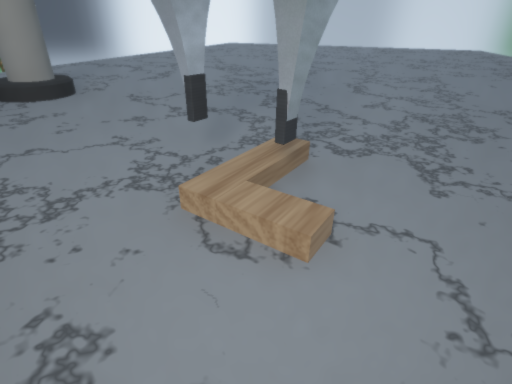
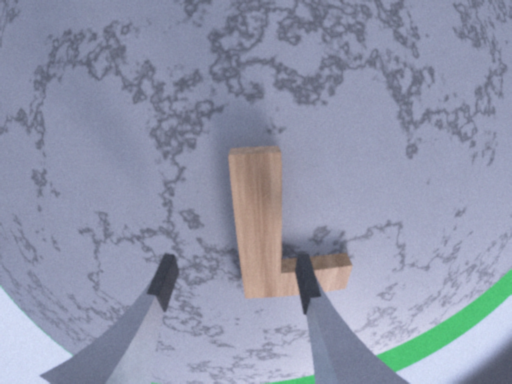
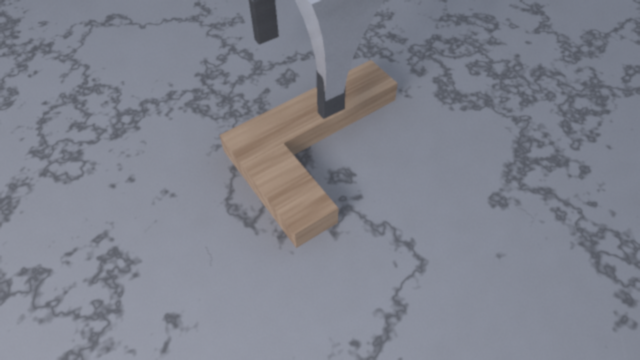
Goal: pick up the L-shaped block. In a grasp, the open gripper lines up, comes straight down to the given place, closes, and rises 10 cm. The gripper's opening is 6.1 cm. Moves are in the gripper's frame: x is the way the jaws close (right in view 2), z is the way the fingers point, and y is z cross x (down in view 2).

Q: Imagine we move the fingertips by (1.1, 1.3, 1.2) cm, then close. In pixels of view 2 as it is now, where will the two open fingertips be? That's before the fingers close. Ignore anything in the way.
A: (205, 266) and (309, 264)

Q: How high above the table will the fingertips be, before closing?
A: 1.9 cm

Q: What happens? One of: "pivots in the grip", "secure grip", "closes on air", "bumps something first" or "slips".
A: closes on air

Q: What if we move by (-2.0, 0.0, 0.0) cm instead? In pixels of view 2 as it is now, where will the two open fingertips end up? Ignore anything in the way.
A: (143, 260) and (255, 264)

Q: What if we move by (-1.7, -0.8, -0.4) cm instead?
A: (142, 254) and (262, 257)

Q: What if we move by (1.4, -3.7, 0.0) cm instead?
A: (191, 198) and (334, 196)
